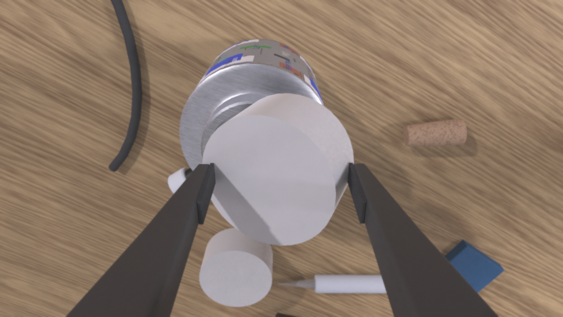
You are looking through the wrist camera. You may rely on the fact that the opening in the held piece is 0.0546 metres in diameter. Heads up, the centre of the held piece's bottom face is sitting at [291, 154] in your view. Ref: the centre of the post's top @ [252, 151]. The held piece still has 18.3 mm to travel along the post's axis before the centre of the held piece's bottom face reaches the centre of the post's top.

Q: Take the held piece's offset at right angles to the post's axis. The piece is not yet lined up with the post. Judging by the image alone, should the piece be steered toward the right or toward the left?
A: Toward the left

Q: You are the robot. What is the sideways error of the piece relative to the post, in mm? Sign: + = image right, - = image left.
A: +19.0 mm

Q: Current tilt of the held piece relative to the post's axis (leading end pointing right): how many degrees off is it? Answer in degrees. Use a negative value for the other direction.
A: 22

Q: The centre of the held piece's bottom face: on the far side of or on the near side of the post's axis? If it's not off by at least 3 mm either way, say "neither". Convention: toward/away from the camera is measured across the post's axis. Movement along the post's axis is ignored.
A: Near side

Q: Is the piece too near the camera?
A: Yes

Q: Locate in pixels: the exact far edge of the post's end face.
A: [251, 194]

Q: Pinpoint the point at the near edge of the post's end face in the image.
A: [254, 103]

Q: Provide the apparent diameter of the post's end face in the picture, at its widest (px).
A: 100 px

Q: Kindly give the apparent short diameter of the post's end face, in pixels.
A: 90 px

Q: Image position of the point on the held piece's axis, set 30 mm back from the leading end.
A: [265, 183]

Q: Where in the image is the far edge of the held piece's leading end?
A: [288, 206]

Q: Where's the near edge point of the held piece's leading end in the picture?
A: [295, 94]

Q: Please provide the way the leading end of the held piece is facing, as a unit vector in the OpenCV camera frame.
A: [0.36, -0.40, 0.84]

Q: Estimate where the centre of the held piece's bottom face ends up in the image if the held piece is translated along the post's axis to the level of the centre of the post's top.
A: [290, 138]
